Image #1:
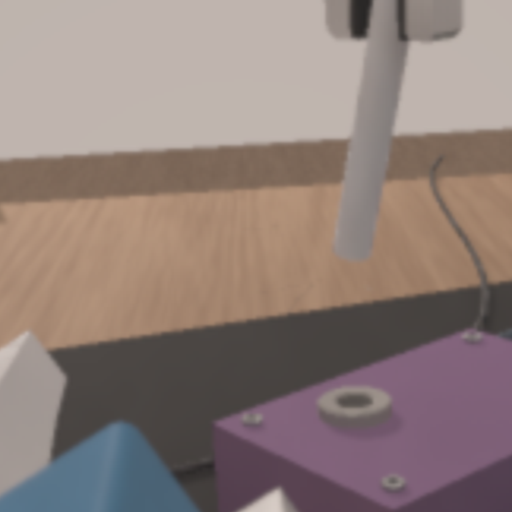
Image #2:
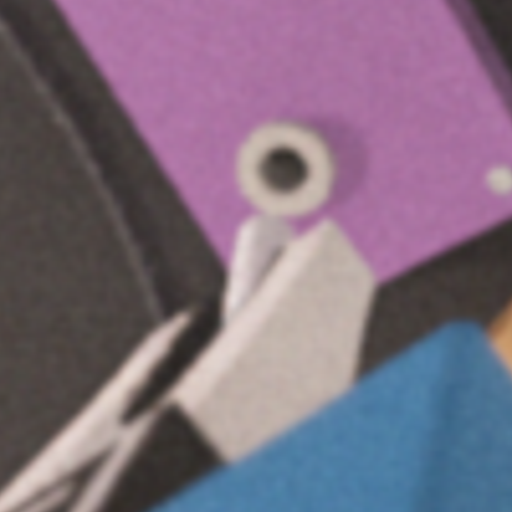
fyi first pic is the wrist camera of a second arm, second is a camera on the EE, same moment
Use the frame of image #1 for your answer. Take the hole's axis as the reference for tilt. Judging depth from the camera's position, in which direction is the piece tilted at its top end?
Toward the camera's position

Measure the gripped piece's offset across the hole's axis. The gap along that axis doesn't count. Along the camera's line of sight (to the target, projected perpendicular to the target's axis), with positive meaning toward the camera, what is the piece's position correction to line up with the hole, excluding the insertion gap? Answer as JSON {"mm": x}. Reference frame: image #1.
{"mm": -3.6}

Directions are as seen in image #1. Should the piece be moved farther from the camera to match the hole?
Yes

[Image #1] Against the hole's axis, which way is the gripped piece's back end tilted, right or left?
Right
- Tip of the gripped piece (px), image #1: (351, 252)
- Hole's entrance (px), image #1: (354, 399)
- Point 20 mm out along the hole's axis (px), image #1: (351, 299)
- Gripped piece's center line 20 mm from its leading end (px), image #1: (369, 146)
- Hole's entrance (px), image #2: (284, 171)
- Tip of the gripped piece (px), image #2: (267, 240)
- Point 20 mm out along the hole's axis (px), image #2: (255, 212)
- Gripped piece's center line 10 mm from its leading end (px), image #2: (266, 255)
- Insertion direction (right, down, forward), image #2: [-0.02, -0.29, 0.96]
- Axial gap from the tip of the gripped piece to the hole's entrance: 30.1 mm
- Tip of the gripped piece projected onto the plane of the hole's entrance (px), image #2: (309, 175)
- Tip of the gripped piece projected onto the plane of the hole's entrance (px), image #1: (356, 407)

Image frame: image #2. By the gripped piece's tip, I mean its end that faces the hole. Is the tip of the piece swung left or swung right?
It's swung left.

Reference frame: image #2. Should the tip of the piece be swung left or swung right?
It should be swung right.
